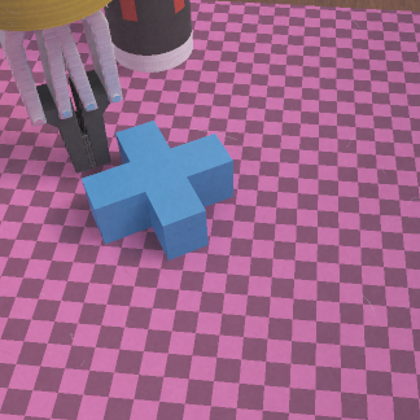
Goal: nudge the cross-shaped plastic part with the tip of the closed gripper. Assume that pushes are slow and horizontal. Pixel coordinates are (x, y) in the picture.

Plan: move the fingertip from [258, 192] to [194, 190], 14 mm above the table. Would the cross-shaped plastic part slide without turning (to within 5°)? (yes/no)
no
